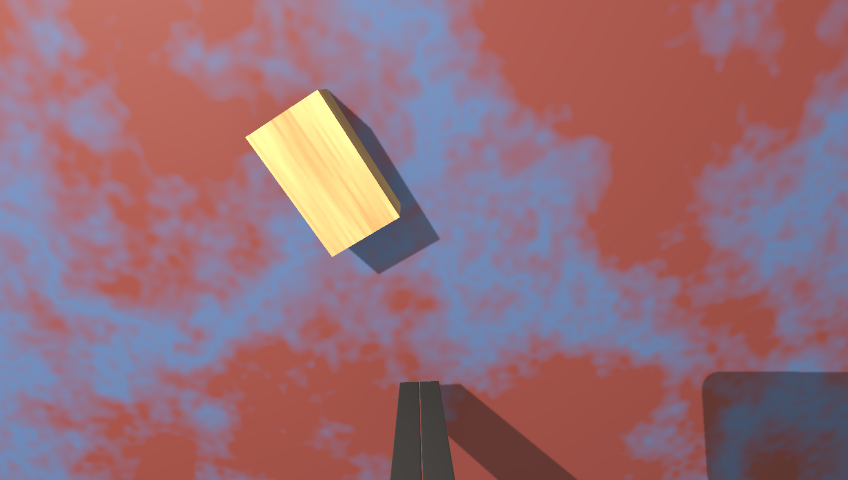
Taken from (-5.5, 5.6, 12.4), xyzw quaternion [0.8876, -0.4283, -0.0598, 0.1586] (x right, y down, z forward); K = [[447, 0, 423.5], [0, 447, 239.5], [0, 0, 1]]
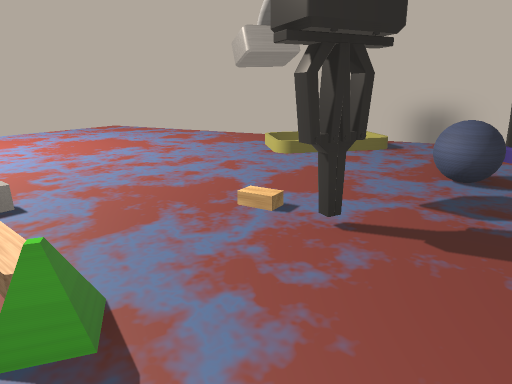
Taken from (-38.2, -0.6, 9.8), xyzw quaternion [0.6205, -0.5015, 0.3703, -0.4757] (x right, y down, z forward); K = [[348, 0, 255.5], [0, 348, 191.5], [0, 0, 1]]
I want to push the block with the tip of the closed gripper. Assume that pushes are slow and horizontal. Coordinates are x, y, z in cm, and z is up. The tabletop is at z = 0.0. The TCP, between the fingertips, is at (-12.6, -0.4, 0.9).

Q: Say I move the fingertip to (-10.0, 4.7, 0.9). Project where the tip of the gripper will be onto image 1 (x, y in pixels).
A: (334, 239)

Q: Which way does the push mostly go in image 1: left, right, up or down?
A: up

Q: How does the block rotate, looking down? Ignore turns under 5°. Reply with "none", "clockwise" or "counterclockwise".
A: clockwise

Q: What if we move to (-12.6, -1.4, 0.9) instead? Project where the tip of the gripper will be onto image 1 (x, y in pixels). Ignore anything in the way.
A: (445, 414)

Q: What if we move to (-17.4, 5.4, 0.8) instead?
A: (178, 403)

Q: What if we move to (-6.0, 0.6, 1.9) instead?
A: (557, 232)
